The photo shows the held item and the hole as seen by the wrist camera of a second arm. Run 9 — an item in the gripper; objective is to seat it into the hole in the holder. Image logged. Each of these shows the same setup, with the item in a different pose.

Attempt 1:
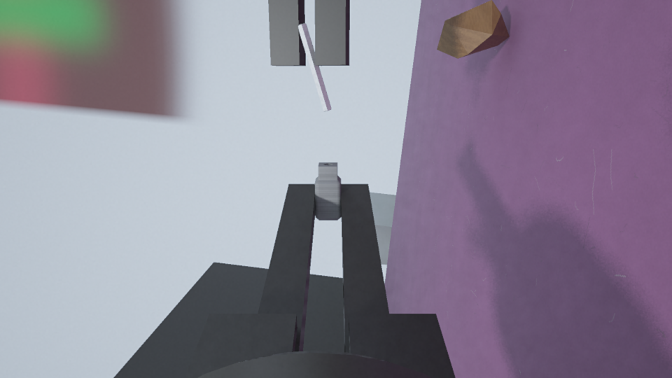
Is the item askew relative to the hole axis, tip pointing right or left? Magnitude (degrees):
Right, 17°
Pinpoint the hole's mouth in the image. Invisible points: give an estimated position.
[328, 164]
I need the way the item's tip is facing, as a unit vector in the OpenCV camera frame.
[0.29, 0.91, 0.31]
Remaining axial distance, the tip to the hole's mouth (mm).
23 mm

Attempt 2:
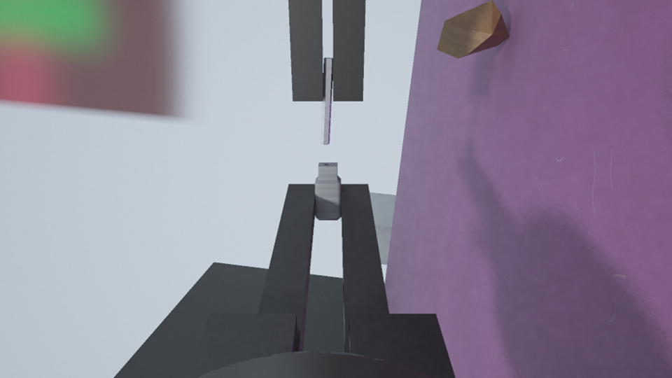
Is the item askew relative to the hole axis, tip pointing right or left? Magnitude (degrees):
Left, 3°
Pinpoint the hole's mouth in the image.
[328, 164]
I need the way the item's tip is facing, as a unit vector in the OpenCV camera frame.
[-0.05, 0.92, 0.39]
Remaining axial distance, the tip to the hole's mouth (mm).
9 mm

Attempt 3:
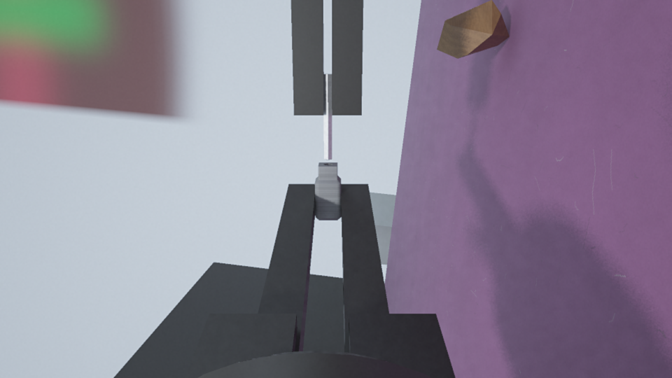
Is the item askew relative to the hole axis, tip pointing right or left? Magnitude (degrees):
0°
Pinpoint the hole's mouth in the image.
[328, 164]
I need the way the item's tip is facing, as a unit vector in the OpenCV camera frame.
[0.00, 0.97, 0.26]
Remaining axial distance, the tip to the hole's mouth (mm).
2 mm

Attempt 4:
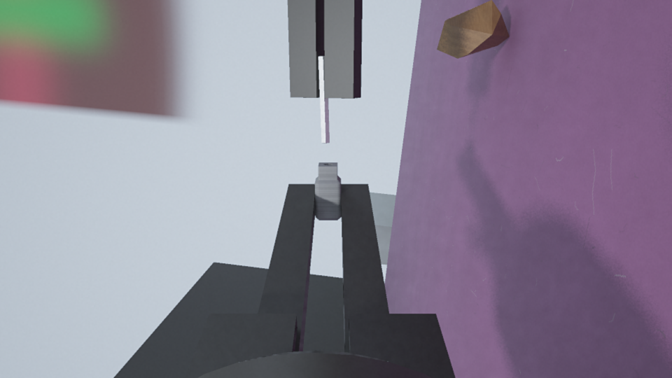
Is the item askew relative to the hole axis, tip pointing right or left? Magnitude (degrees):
Right, 2°
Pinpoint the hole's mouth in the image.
[328, 164]
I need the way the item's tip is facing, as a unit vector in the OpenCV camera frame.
[0.03, 0.96, 0.27]
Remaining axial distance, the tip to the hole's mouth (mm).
9 mm

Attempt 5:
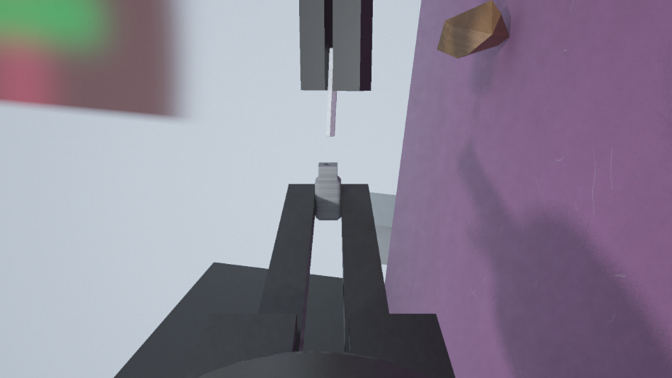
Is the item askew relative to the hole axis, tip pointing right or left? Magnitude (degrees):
Left, 3°
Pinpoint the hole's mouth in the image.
[328, 164]
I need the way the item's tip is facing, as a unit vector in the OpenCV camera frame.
[-0.05, 0.96, 0.27]
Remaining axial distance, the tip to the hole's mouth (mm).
12 mm

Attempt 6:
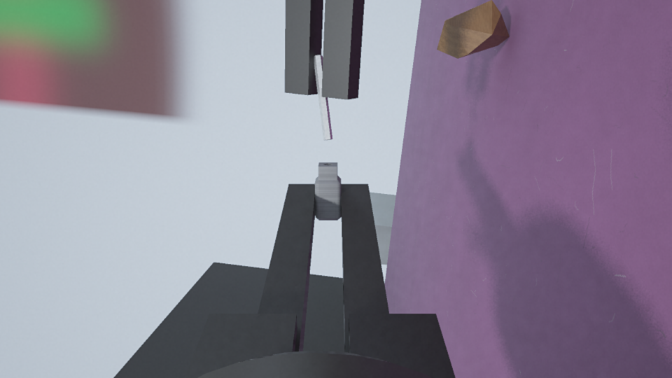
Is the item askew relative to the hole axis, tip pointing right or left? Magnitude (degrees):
Right, 7°
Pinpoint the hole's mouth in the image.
[328, 164]
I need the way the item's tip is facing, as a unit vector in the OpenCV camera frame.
[0.12, 0.99, 0.09]
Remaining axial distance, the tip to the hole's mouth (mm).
10 mm

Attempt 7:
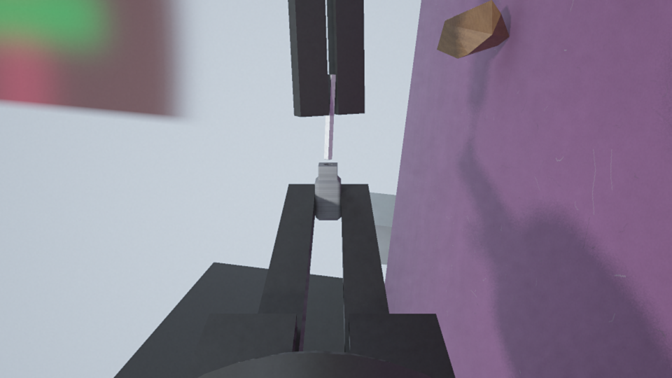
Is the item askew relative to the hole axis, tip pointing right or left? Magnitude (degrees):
Left, 3°
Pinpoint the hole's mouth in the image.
[328, 164]
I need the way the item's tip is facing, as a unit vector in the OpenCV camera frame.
[-0.05, 0.96, 0.26]
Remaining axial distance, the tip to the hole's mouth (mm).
2 mm

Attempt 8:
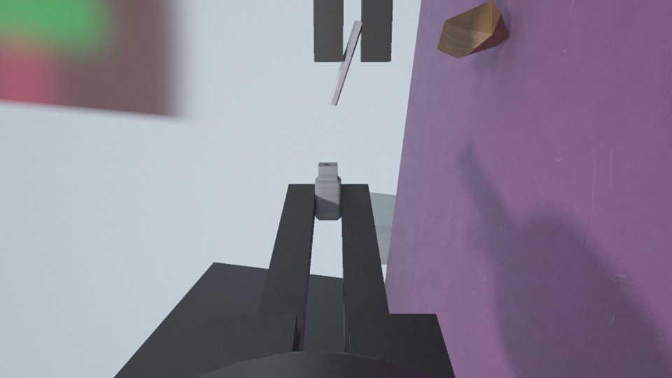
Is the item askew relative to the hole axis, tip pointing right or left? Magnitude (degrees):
Left, 18°
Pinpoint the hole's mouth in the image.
[328, 164]
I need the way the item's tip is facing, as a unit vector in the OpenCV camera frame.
[-0.32, 0.91, 0.25]
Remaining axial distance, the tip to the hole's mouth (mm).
25 mm
